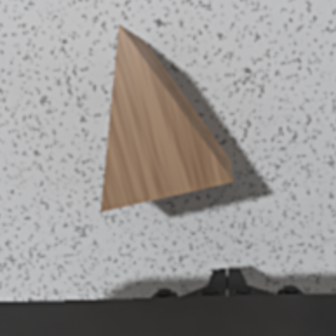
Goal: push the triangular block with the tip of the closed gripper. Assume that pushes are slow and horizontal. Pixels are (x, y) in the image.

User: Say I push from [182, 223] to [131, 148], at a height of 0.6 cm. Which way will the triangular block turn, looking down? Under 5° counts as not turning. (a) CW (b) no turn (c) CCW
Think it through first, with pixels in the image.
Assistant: In the image, it goes mostly up.
The center of mass is at [160, 135]. Projected to the push's height, it's at [166, 131].
The push's line passes left of the center of mass.
Pushing up, left of the center of mass, turns it clockwise.
Answer: a
